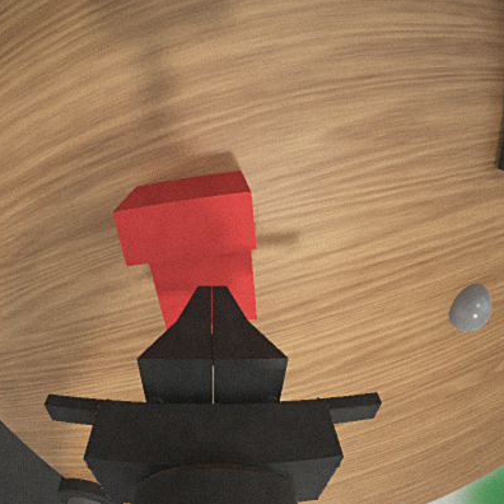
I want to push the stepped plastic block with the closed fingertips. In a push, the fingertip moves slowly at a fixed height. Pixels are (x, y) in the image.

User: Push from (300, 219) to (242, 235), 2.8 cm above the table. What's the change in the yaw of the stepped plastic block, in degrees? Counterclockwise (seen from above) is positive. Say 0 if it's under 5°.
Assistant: 0

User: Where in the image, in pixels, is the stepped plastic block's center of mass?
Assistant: (194, 239)
